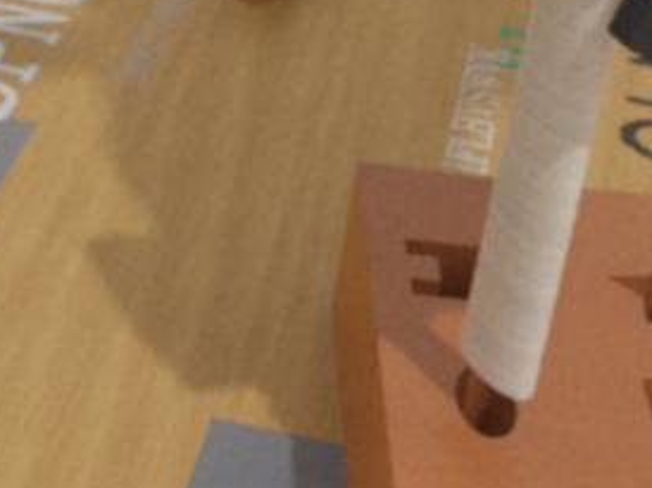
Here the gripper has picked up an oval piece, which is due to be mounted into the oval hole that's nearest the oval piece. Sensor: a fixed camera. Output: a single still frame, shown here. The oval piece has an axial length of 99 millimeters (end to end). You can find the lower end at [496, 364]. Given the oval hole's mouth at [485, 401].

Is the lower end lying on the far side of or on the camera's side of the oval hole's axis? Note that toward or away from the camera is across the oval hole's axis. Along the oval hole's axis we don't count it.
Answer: Camera's side

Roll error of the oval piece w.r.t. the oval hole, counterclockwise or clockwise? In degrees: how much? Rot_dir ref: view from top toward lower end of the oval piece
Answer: Counterclockwise, 21°

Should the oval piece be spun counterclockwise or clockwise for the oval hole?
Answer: Clockwise

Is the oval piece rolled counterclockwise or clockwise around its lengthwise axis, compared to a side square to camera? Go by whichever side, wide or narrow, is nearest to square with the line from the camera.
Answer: Counterclockwise

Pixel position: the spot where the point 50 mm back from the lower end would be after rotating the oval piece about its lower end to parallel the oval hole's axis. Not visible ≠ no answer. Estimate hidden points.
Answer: [566, 55]

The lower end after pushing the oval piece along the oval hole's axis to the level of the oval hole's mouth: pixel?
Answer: [486, 408]
